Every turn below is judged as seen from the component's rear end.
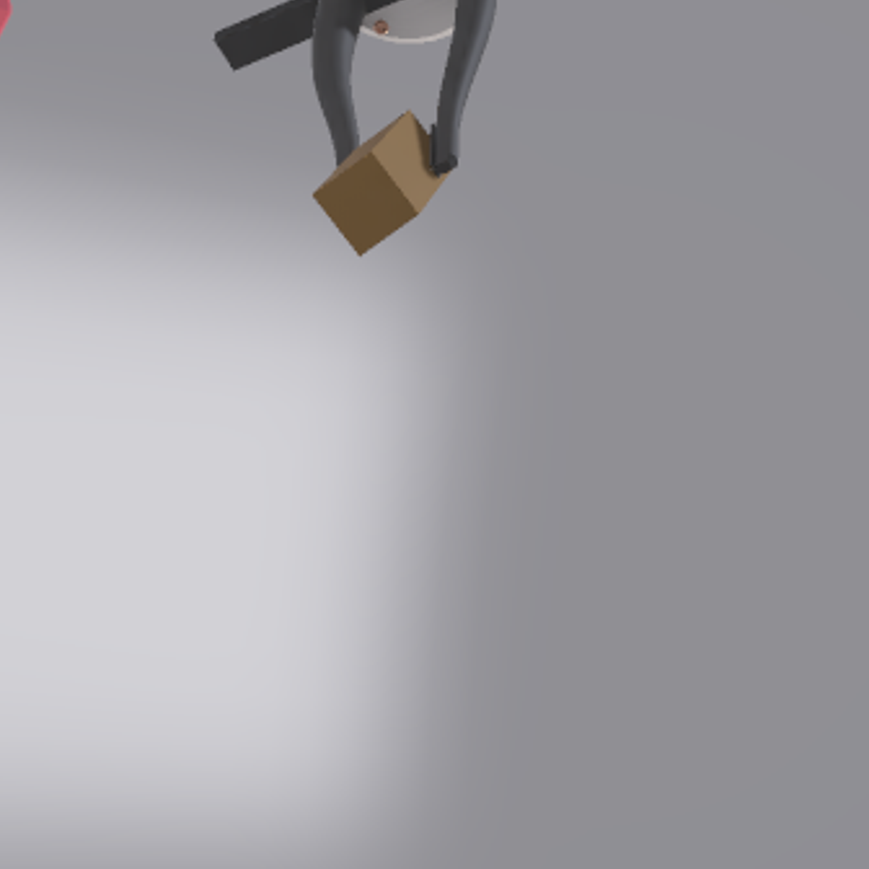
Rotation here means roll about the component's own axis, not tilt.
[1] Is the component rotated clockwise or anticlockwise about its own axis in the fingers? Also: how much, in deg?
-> Clockwise, 13 degrees
